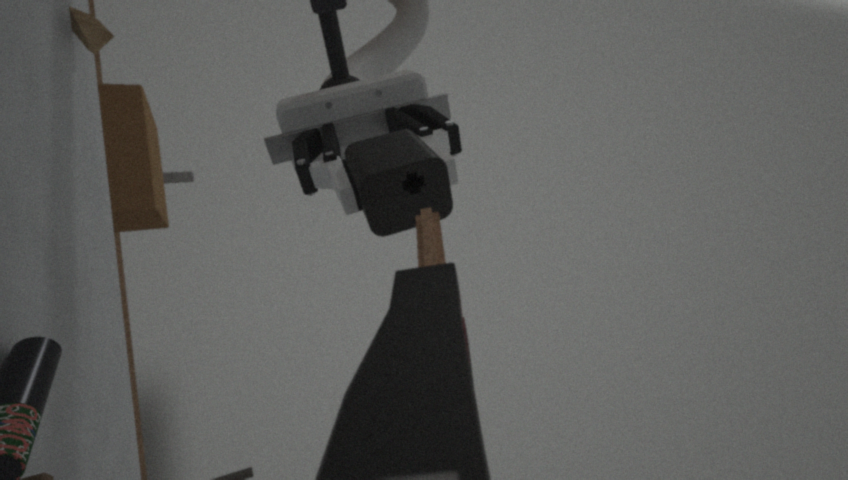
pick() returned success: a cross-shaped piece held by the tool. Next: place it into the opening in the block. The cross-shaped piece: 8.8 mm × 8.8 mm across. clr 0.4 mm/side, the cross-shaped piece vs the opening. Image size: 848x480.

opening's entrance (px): (413, 183)
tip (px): (427, 217)
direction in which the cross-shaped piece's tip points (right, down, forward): [-0.05, -0.56, 0.83]
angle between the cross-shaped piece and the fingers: 4°
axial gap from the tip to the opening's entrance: 0.0251 m
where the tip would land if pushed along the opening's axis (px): (411, 193)
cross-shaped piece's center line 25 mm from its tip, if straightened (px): (449, 248)
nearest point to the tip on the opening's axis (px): (431, 206)

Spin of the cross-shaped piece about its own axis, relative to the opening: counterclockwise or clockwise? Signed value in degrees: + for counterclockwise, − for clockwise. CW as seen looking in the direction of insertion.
+1

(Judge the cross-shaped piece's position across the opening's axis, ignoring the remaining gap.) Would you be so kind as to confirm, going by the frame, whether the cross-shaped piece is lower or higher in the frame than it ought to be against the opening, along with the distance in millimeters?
Lower, 4.3 mm

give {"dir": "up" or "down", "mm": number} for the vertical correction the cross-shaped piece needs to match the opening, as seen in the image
{"dir": "up", "mm": 4.3}

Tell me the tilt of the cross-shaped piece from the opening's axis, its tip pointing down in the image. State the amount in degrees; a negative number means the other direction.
-6

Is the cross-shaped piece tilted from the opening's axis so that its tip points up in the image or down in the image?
up

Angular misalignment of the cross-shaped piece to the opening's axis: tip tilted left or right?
right

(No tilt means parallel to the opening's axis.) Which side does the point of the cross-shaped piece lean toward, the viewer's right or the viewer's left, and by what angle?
The viewer's right, 14°

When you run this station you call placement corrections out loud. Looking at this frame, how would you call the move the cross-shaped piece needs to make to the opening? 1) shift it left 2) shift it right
2

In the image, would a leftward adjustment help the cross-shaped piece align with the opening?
No
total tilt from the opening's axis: 15°
